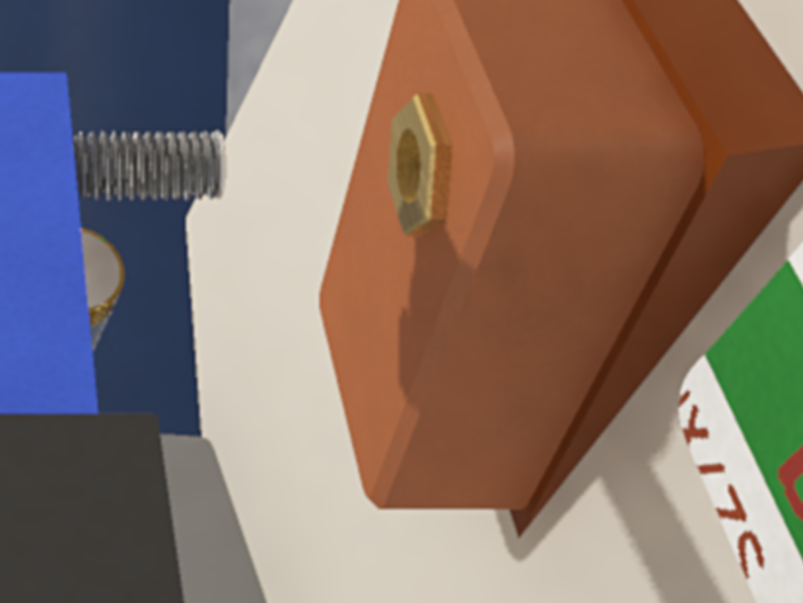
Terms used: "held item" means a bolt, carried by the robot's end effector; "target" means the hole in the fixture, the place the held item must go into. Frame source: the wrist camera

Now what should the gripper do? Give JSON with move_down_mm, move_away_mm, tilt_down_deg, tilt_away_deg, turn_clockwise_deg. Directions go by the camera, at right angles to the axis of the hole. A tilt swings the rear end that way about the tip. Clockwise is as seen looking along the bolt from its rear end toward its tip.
{"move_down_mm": 0.0, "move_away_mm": 0.0, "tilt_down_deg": 0, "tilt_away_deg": 0, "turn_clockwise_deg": 0}
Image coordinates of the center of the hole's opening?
(408,165)
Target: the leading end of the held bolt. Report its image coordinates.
(220,165)
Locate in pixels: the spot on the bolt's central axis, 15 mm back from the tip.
(88,165)
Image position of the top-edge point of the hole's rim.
(407,128)
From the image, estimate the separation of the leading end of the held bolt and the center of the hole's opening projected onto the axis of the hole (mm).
21.3 mm
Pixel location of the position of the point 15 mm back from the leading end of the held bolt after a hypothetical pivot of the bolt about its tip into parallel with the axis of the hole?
(88,165)
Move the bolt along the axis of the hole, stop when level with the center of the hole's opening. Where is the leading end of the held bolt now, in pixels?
(408,165)
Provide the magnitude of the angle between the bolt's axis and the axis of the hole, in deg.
0.0 degrees
